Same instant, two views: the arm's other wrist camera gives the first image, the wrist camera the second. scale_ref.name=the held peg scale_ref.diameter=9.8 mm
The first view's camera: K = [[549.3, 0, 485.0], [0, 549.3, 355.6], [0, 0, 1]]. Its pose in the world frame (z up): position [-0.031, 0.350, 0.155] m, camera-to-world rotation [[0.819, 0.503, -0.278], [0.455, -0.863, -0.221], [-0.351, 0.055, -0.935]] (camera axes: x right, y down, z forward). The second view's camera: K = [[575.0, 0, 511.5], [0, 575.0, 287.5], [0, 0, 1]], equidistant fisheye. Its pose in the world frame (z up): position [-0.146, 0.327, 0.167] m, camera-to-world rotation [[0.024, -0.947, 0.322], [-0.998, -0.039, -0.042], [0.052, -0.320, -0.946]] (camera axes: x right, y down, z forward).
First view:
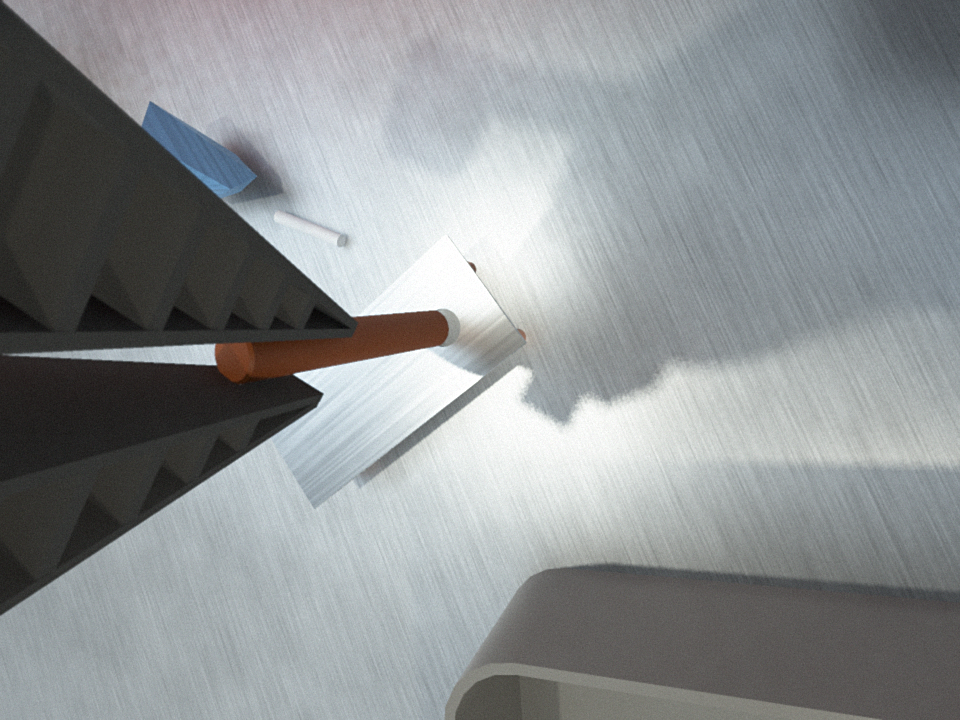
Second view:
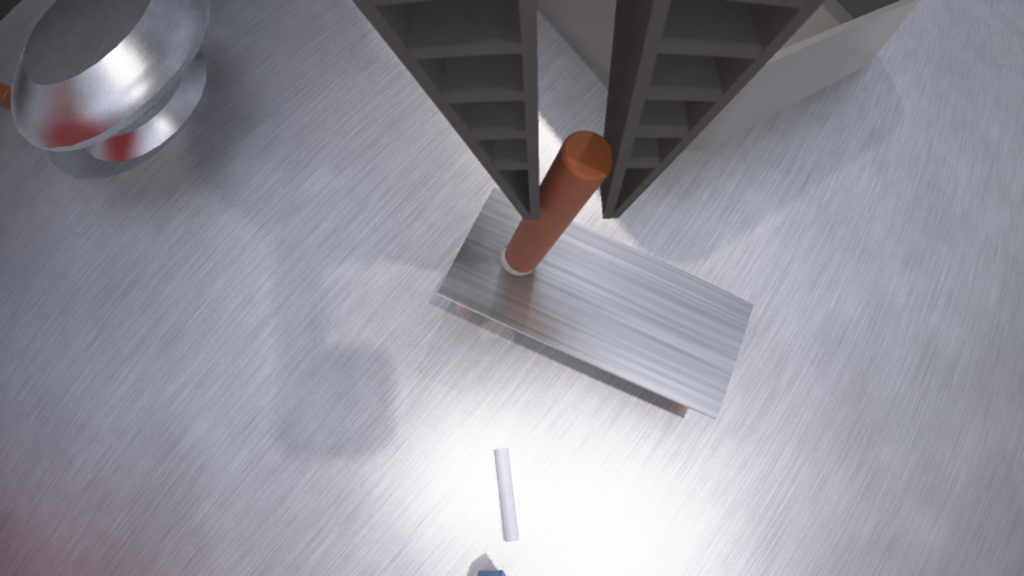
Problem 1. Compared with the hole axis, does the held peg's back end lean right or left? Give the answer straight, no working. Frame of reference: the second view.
Right

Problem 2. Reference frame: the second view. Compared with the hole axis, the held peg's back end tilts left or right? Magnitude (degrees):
Right, 7.6 degrees

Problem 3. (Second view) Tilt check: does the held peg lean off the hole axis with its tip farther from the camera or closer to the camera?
Farther

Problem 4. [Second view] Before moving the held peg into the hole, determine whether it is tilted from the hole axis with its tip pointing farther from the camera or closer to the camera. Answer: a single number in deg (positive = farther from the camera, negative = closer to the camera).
+3.5

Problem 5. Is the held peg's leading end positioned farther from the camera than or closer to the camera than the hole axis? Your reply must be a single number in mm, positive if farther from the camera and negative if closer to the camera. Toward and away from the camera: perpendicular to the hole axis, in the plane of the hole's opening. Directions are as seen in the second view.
-0.6
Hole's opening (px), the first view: (442, 327)
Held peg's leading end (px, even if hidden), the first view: (434, 328)
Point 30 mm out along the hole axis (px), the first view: (385, 328)
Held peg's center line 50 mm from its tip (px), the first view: (287, 348)
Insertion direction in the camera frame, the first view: [0.35, -0.05, 0.93]
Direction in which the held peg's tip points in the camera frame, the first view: [0.47, -0.12, 0.88]
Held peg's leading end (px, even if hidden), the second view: (522, 255)
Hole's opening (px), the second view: (519, 257)
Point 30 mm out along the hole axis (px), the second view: (527, 210)
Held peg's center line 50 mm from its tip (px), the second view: (571, 180)
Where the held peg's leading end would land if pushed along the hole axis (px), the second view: (521, 260)
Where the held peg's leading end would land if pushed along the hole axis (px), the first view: (439, 328)

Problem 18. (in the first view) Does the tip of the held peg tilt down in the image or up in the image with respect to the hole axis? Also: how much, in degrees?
Up, 3.8 degrees

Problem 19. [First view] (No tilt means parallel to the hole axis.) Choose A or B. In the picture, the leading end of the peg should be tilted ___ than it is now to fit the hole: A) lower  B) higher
A

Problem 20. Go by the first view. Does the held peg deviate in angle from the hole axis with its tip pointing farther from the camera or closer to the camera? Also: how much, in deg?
Closer, 7.5 degrees

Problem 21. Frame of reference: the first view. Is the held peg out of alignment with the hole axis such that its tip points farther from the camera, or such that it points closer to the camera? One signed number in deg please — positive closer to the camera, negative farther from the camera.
+7.5

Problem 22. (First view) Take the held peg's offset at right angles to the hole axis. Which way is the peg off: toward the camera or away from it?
Away from the camera, 0.9 mm.

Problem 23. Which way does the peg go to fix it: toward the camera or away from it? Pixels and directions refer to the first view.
Toward the camera, 0.9 mm.
